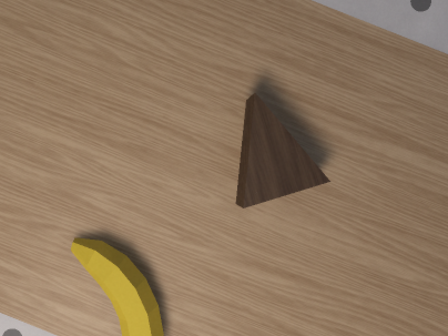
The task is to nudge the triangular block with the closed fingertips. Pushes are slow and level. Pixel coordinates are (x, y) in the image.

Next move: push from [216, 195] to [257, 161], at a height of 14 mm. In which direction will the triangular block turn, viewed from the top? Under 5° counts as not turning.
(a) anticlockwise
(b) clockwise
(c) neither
c
